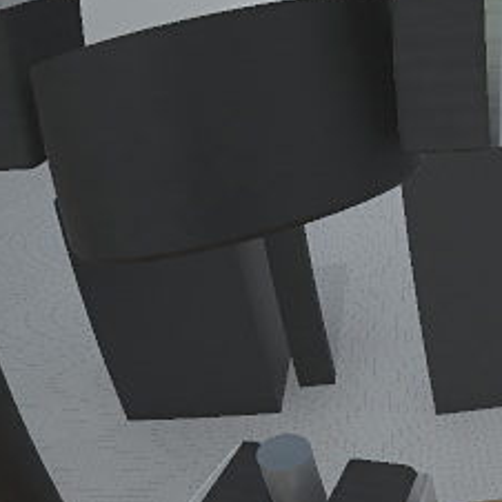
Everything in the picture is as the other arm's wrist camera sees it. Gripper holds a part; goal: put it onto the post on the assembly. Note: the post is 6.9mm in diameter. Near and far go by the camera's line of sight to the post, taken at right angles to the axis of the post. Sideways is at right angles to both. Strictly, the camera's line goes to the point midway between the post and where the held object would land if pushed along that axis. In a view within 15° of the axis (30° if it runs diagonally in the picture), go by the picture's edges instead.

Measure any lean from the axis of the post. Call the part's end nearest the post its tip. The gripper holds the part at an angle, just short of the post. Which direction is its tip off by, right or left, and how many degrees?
Right, 3.7 degrees

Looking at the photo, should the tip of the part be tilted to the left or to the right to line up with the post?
To the left.

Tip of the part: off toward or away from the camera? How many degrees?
Toward, 11.3°

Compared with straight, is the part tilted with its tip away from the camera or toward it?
It's tilted with its tip toward the camera.

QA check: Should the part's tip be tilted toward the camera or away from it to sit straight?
The tip should be tilted 11.3° away from the camera.

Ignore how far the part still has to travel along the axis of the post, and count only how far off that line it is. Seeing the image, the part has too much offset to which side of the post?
The right

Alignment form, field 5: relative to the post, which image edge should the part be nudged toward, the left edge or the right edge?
Left edge

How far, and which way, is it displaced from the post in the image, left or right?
3.4 mm right

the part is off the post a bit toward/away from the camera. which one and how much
away, 17.5 mm

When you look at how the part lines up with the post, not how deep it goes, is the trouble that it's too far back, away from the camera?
Yes

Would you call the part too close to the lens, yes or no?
No
